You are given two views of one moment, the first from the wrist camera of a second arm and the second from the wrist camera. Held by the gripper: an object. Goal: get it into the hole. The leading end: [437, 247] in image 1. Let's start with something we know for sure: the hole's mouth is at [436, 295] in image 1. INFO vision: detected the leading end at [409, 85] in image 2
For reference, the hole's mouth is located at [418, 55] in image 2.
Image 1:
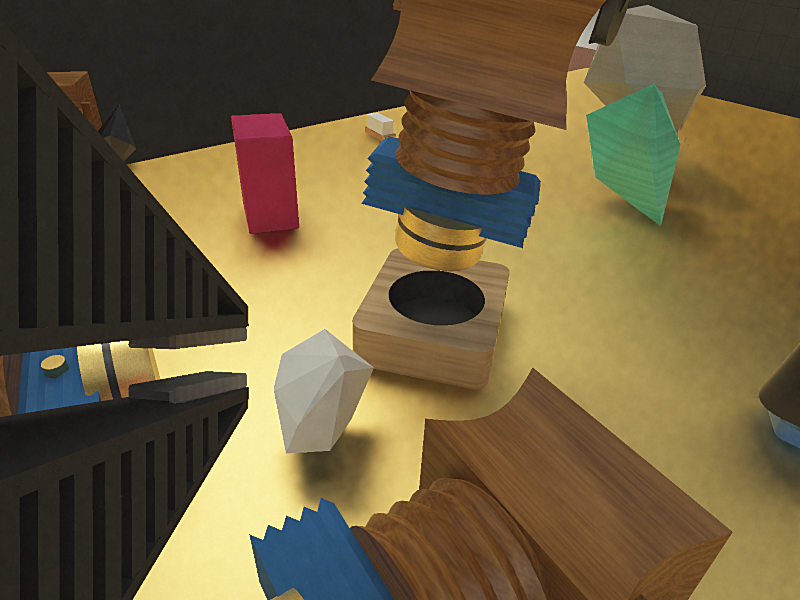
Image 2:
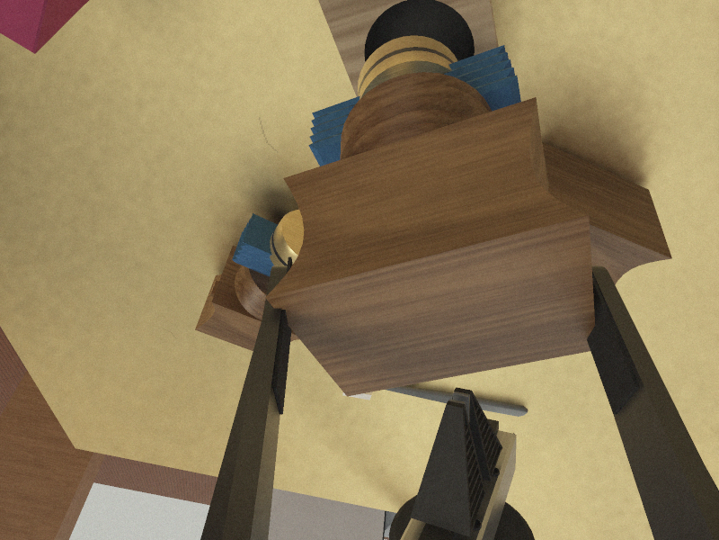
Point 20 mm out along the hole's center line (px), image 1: [440, 249]
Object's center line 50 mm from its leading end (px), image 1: [471, 107]
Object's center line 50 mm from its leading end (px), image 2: [423, 190]
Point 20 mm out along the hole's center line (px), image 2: [415, 88]
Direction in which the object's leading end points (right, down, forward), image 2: [0.00, -0.75, 0.66]
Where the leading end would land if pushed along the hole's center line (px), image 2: [413, 52]
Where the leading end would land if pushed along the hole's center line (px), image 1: [433, 293]
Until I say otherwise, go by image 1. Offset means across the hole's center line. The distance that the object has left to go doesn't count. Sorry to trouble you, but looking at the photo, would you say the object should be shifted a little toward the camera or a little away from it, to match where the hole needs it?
toward
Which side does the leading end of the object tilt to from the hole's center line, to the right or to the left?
Left
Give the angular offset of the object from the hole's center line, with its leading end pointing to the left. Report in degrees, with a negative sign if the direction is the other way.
8
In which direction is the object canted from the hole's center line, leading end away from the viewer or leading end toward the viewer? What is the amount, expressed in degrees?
Away, 1°
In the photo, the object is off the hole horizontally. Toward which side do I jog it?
The right side
